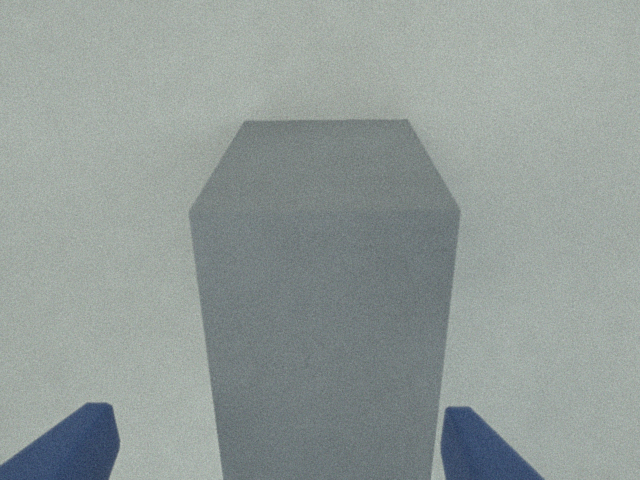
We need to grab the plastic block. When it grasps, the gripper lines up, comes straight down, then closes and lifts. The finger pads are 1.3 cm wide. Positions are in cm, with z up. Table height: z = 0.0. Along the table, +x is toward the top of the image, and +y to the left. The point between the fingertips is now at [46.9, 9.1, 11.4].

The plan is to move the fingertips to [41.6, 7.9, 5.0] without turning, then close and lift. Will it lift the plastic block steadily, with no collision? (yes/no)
yes

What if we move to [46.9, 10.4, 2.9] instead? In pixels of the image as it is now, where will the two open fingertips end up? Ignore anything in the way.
[166, 246] and [361, 247]
